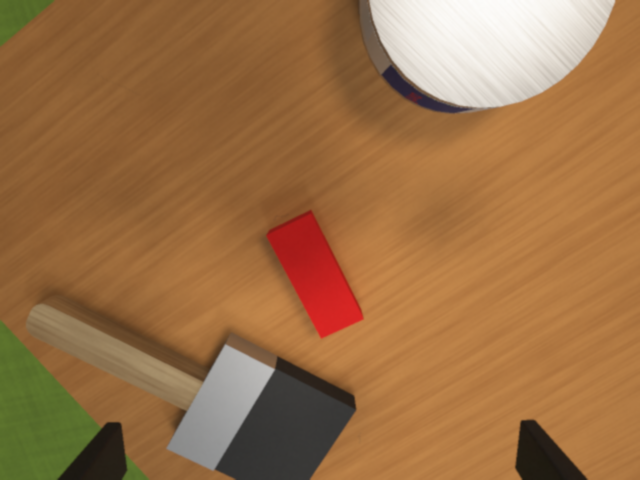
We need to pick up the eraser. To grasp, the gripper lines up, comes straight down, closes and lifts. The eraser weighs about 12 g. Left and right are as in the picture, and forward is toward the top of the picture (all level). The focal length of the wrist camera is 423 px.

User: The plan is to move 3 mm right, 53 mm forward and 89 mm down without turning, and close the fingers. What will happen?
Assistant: A finger catches its edge, and pushes it aside.

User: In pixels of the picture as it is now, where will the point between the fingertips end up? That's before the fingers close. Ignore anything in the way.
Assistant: [326, 201]

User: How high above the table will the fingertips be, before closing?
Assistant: 7 mm

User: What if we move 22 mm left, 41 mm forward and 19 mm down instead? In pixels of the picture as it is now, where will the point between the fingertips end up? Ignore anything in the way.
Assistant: [243, 274]

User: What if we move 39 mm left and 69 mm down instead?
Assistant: [229, 331]

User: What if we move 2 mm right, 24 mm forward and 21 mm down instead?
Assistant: [326, 328]
